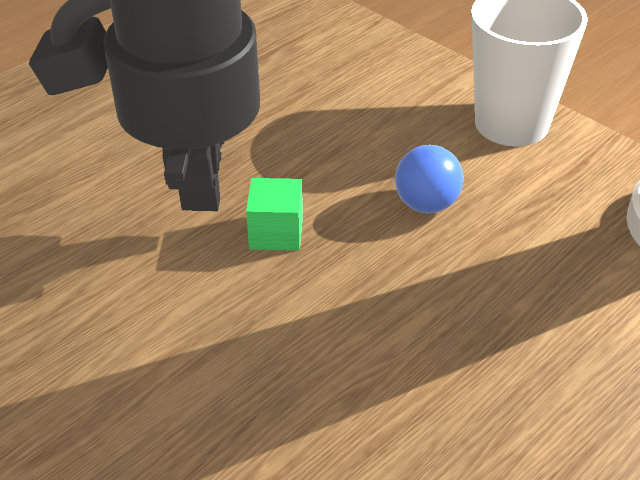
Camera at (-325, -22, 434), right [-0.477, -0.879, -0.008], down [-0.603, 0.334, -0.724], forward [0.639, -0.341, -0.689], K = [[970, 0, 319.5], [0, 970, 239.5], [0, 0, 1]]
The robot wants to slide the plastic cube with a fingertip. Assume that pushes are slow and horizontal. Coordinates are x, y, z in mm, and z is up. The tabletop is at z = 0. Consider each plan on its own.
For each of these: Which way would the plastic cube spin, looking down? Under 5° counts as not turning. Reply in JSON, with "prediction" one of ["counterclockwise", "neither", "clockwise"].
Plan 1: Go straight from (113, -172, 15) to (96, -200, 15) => {"prediction": "counterclockwise"}
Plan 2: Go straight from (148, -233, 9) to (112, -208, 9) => {"prediction": "counterclockwise"}
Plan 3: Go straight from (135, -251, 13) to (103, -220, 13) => {"prediction": "neither"}
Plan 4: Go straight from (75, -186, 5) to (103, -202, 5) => {"prediction": "clockwise"}
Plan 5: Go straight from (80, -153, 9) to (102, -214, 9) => {"prediction": "clockwise"}
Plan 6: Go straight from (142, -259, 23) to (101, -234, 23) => {"prediction": "clockwise"}
